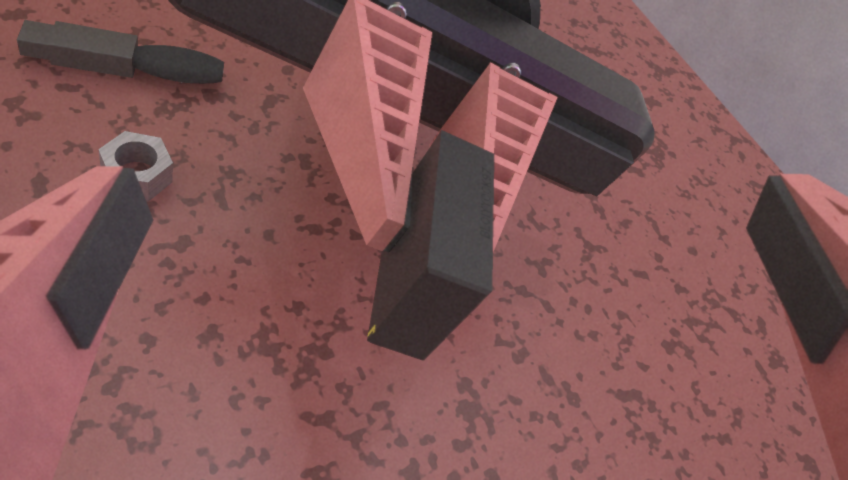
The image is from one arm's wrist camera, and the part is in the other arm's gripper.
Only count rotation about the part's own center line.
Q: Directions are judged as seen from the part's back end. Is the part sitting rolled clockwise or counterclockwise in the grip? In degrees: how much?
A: 3.2° clockwise
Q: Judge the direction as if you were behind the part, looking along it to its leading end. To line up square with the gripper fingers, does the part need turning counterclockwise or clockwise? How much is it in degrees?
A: 3.2° counterclockwise
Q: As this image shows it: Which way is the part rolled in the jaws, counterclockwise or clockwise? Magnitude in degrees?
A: 3.2° counterclockwise
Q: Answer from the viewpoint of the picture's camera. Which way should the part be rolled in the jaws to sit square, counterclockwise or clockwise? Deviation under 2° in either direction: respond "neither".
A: clockwise
